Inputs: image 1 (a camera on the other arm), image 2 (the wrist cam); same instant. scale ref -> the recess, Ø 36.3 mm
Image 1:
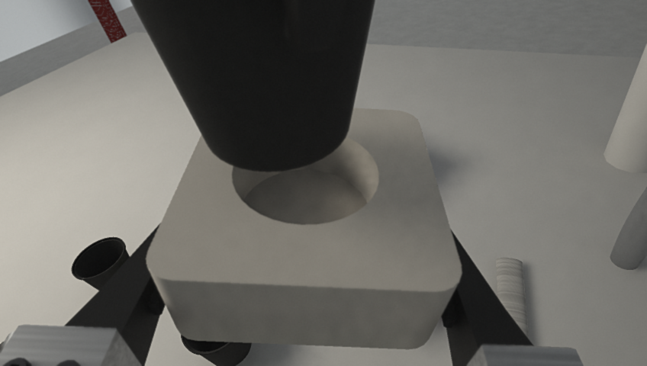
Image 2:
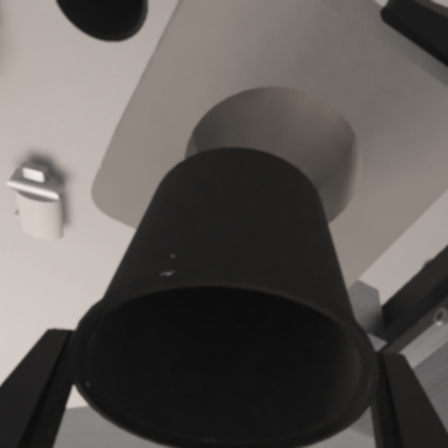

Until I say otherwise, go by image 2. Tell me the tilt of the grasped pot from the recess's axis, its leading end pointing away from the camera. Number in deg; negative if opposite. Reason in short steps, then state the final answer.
If it were straight, the grasped pot would be seen about 36° from end-on
It's seen about 41° from end-on
Its rear end leans 41 - 36 = 5° further from the camera, so its leading end points nearer to the camera
Final answer: -5

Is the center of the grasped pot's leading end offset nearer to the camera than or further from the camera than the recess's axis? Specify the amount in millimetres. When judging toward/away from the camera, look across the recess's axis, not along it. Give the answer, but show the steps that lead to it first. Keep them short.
Image 2: leading end at (237, 219), recess at (272, 171)
Image 1: leading end at (277, 122), recess at (306, 169)
Let g be the gap along the axis, d the offset away from image 2's camera, and s the offset to the right in image 2
s ≈ -6.3 mm
In image 2 it looks 9.4 mm out along the axis: 0.53 g + 0.85 d + 0.04 s = 9.4
In image 1 it looks 10.8 mm out along the axis: 0.76 g - 0.28 d - 0.59 s = 10.8
Solving: g = 11.0 mm, d = 4.5 mm
Final answer: 4.5 mm further

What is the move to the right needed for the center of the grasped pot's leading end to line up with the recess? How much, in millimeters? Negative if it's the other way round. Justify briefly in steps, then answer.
Leading end at (237, 219), recess at (272, 171)
Gap along the axis ≈ 11.1 mm
Pushed straight in, it lands at (240, 188)
Its miss has a component of 30.5 px to the left
Scale that way ≈ 4.81 px/mm
Offset = 30.5 / 4.81 = 6.3 mm
Final answer: +6.3
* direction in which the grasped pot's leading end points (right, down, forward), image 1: [0.03, 0.71, 0.71]
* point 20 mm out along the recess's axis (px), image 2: (270, 230)
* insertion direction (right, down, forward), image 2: [0.04, -0.69, 0.72]
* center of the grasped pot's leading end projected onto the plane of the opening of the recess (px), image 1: (279, 159)

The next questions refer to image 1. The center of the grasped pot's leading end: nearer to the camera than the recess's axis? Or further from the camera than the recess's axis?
further

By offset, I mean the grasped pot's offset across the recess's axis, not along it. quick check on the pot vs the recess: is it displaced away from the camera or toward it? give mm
away from the camera, 4.1 mm
